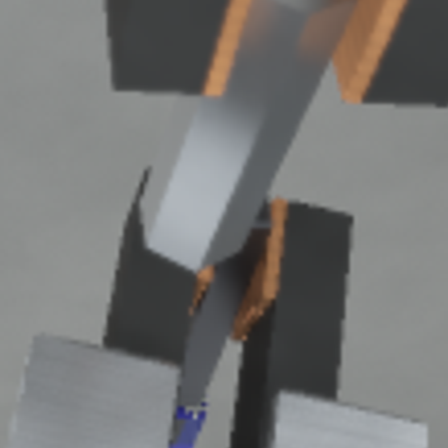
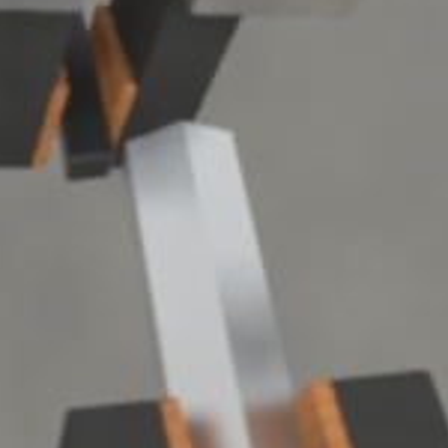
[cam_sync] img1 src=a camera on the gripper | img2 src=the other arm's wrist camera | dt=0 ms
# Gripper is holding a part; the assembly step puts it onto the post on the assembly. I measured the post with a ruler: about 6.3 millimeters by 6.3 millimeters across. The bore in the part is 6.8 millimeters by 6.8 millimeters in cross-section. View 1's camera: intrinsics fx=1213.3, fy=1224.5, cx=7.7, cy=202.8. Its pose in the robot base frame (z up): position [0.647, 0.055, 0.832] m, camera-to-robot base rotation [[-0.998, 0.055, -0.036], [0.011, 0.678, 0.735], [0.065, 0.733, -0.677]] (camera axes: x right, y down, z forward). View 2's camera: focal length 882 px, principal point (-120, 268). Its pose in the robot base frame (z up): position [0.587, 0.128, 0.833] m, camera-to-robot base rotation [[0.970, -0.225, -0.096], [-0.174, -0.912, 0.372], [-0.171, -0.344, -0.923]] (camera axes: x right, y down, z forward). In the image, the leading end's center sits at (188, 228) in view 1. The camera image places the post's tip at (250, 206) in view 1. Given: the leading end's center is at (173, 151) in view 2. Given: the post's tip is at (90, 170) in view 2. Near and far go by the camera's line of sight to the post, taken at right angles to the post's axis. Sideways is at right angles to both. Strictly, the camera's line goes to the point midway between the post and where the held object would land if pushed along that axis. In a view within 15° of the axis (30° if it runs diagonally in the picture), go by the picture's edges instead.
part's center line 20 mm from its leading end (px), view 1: (229, 129)
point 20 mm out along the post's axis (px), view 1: (287, 108)
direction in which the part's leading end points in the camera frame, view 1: [-0.13, 0.62, 0.78]
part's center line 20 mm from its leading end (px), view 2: (201, 291)
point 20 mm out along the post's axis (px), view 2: (118, 301)
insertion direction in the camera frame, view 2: [-0.08, -0.90, 0.43]
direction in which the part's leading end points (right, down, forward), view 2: [-0.02, -0.90, 0.43]
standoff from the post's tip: 2.5 mm
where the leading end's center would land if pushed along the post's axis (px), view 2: (169, 136)
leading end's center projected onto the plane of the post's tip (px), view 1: (185, 239)
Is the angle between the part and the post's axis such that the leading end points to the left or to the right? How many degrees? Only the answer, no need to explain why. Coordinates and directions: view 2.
3° right
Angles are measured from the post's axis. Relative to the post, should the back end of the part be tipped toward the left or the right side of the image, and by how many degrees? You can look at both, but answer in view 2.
Toward the right side, 3 degrees
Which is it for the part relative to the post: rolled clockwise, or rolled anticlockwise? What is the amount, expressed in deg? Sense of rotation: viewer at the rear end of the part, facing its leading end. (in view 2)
2° anticlockwise
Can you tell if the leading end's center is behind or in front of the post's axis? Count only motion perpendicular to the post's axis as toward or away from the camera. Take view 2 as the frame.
in front
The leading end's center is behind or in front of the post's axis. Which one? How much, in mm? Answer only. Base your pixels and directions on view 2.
3.7 mm in front
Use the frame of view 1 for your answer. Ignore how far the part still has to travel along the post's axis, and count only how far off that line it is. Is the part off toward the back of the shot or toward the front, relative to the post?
Toward the front
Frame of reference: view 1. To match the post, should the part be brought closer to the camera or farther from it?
Farther
